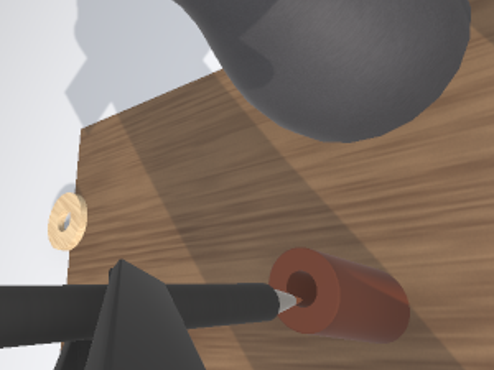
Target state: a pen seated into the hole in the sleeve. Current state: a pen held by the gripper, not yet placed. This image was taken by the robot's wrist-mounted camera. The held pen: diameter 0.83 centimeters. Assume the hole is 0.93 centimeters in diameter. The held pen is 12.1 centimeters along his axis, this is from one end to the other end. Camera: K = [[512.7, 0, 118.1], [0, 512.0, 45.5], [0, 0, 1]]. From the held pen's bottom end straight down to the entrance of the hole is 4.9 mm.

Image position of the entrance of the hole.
(301, 288)
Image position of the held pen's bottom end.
(300, 299)
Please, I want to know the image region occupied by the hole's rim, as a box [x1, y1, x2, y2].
[286, 270, 317, 307]
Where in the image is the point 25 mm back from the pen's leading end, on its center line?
(248, 302)
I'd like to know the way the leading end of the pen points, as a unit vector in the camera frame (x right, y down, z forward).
[0.71, 0.29, 0.64]
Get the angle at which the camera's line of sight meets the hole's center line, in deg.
31°
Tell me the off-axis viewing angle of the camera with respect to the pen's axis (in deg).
27°
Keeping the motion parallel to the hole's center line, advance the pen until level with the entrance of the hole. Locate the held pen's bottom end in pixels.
(310, 301)
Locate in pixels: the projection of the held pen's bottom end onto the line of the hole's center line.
(291, 286)
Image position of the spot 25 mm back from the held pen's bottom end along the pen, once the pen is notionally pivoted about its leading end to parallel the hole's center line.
(241, 288)
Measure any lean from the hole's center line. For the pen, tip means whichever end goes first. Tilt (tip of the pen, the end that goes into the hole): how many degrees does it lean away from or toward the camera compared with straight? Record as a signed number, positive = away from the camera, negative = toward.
5°
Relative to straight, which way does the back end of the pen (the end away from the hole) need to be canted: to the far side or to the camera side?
Far side
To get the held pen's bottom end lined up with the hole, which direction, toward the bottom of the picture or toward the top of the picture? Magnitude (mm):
up, 2.8 mm
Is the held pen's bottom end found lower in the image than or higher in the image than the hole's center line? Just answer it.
lower
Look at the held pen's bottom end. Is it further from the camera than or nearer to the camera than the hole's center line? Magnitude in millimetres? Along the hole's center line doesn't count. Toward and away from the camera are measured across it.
nearer, 2.9 mm
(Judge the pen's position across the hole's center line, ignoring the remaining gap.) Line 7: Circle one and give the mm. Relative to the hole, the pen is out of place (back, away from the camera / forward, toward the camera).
Forward, toward the camera, 2.9 mm
